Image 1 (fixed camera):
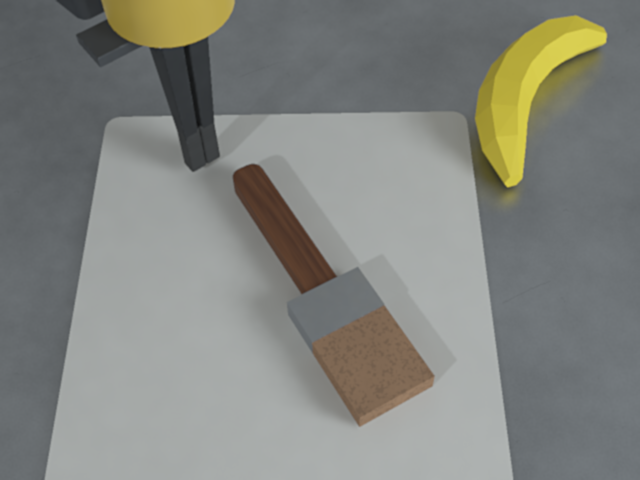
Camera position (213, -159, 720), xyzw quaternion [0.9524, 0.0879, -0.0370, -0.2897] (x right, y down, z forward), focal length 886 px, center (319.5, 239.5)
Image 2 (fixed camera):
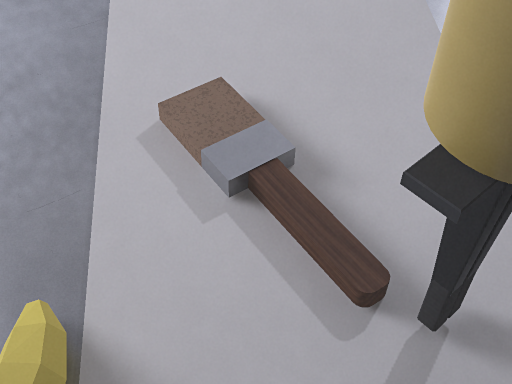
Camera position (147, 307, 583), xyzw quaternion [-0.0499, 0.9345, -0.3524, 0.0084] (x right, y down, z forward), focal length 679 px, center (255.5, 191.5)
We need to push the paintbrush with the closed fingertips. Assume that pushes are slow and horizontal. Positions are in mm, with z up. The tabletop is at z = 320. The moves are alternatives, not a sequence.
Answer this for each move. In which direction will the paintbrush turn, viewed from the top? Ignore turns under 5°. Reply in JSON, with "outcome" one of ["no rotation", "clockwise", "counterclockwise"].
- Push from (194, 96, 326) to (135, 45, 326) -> {"outcome": "counterclockwise"}
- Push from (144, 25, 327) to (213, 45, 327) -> {"outcome": "counterclockwise"}
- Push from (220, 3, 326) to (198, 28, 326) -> {"outcome": "no rotation"}
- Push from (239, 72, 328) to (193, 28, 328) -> {"outcome": "clockwise"}
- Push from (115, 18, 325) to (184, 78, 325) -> {"outcome": "counterclockwise"}
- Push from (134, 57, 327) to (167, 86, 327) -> {"outcome": "clockwise"}
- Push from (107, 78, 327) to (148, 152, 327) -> {"outcome": "clockwise"}
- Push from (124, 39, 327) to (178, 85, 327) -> {"outcome": "clockwise"}
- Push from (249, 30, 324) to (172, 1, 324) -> {"outcome": "clockwise"}
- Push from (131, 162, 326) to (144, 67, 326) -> {"outcome": "counterclockwise"}
